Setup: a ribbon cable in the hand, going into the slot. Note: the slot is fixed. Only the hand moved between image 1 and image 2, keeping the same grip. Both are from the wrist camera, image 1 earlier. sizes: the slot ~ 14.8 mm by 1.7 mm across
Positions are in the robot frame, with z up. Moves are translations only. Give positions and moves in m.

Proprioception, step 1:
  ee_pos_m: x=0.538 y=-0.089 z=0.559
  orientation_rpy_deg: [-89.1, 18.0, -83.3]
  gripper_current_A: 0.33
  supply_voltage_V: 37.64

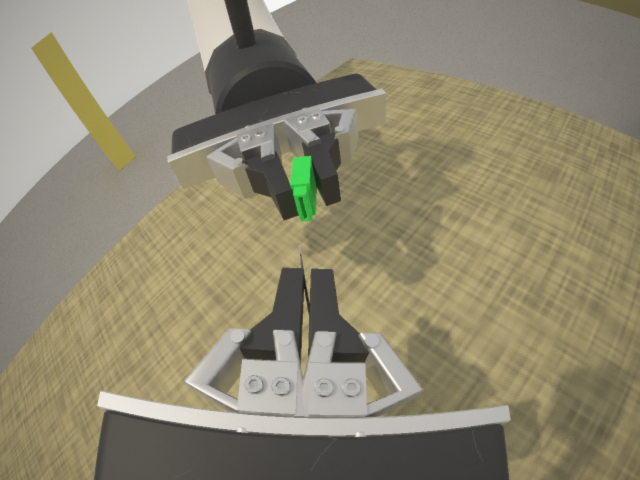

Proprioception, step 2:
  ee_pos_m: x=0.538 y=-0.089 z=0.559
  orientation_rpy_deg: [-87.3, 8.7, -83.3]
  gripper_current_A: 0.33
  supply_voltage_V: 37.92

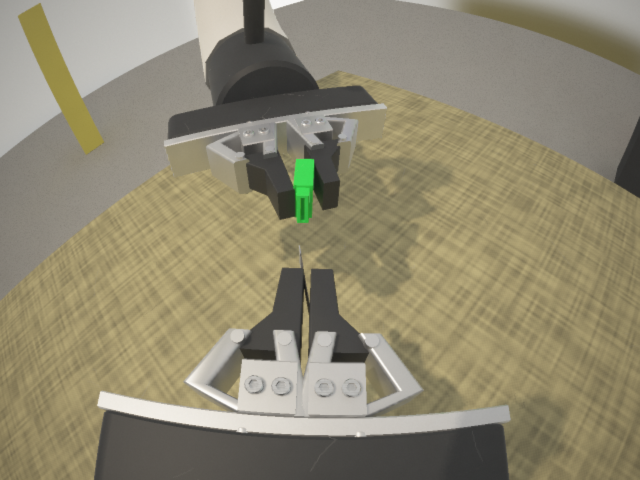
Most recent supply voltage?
37.92 V
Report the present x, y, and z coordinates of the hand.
x=0.538 y=-0.089 z=0.559
